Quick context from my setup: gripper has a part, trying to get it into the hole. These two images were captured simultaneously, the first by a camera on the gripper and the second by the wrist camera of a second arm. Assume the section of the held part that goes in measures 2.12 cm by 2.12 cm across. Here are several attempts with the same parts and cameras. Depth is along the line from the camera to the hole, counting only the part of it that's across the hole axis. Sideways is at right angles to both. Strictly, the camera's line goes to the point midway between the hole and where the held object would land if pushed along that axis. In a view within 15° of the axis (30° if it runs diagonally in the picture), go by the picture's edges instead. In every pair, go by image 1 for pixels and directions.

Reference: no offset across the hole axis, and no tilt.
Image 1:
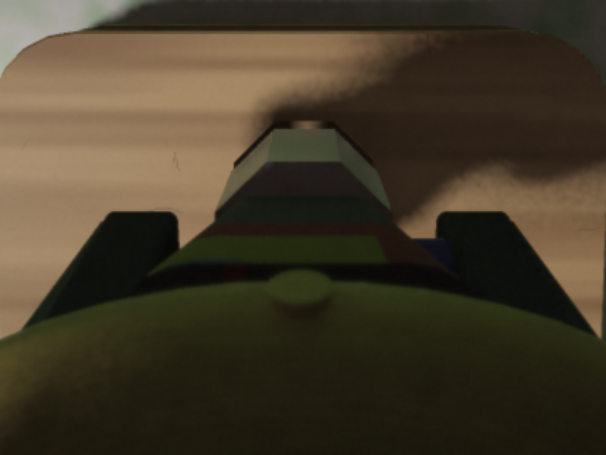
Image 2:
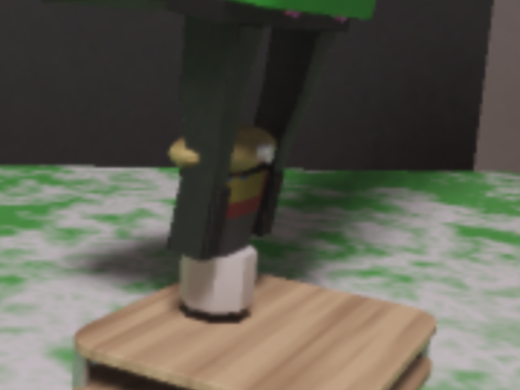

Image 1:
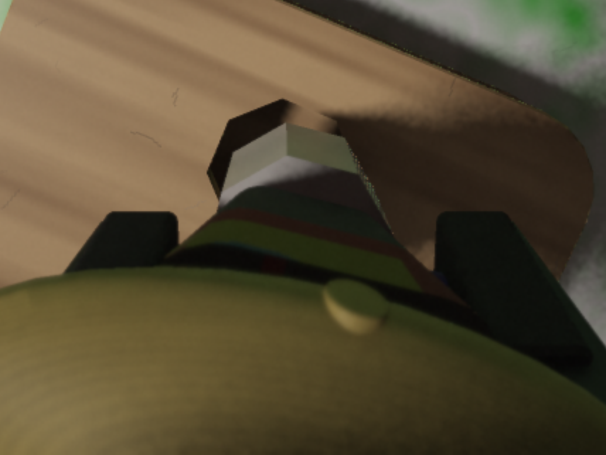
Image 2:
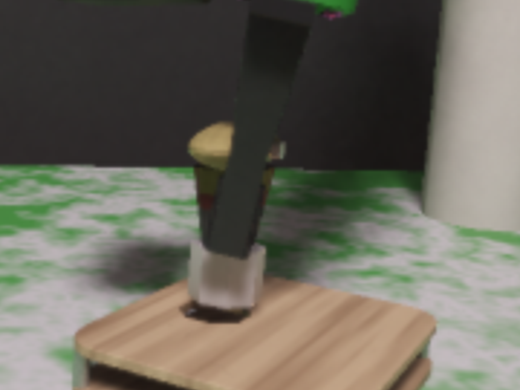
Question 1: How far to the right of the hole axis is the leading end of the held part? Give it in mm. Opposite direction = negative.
2
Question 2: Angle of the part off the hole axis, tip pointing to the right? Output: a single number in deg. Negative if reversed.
-2.3
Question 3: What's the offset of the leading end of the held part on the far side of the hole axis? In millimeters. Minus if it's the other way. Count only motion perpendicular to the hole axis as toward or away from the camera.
2
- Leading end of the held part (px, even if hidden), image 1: (296, 196)

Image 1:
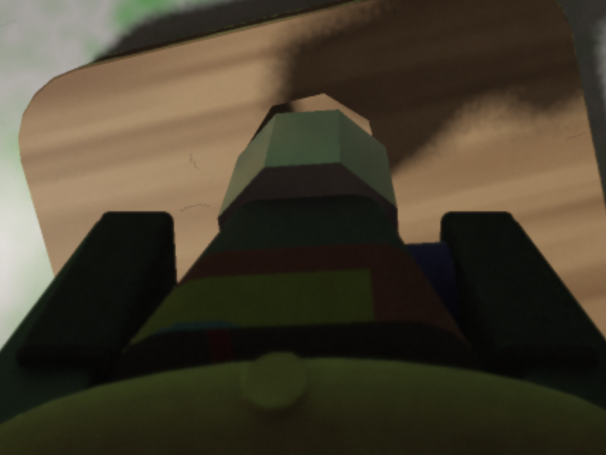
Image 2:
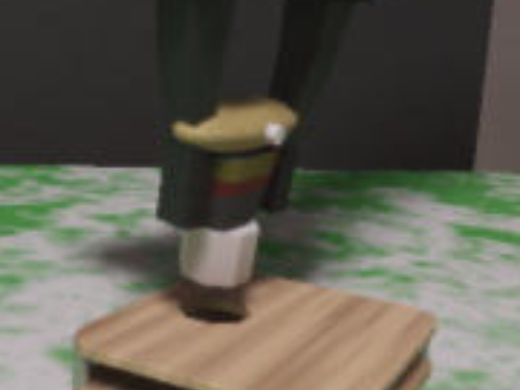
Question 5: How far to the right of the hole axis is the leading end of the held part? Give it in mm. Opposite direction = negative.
0
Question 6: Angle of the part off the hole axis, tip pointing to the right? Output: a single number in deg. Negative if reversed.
3.0
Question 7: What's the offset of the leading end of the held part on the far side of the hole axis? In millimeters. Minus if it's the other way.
-2
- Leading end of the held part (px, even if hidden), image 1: (314, 175)

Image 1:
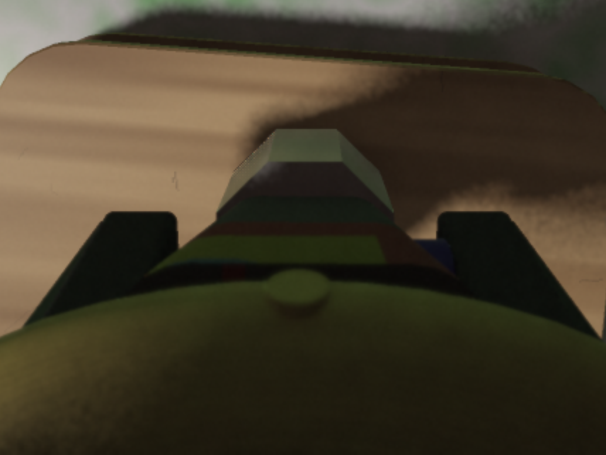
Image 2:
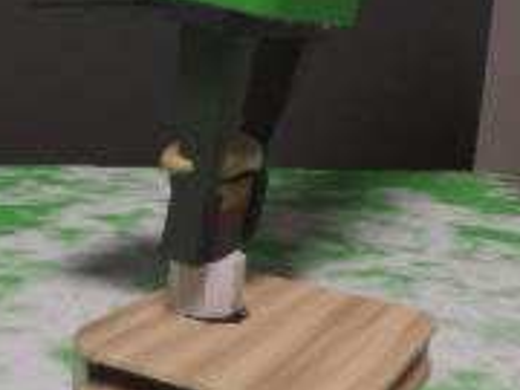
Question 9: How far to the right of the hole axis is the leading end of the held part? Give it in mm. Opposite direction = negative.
0
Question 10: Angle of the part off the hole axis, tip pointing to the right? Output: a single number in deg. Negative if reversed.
0.5
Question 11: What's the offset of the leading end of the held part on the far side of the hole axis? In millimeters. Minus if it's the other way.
-4
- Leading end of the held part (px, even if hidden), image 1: (306, 198)

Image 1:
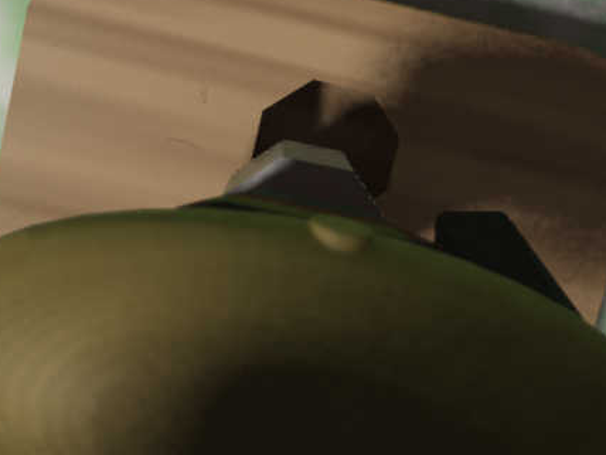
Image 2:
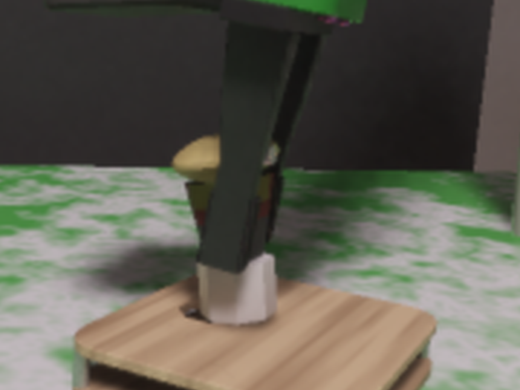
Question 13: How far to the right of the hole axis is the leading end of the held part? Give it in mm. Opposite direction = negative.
-4
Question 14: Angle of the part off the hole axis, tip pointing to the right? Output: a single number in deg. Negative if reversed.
-2.0
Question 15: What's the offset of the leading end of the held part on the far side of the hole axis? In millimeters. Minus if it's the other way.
9
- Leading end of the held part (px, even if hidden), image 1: (297, 215)

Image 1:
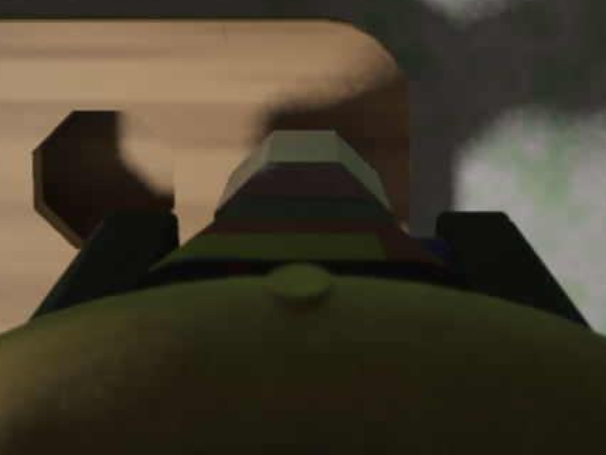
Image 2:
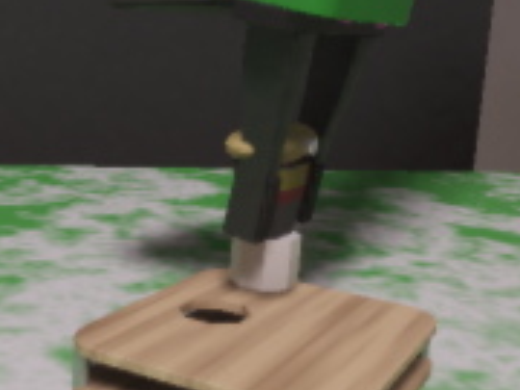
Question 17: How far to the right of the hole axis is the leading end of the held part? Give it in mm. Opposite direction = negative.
28
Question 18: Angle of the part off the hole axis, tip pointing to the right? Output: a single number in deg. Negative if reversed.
0.0
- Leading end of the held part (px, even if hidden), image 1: (304, 199)
